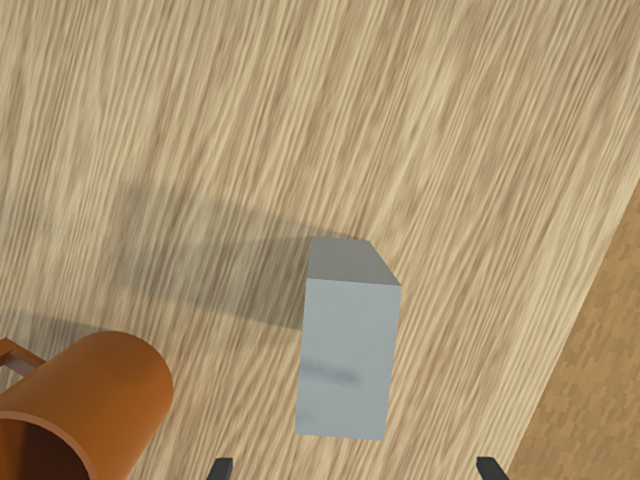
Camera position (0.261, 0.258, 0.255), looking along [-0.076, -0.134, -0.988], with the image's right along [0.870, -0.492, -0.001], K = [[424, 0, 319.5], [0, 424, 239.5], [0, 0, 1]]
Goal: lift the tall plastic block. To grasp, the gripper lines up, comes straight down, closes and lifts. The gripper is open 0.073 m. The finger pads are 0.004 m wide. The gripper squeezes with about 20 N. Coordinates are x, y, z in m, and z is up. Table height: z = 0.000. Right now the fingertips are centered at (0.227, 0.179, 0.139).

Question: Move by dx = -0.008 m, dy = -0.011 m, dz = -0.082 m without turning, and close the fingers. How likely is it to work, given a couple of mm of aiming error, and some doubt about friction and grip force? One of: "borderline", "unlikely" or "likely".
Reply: borderline
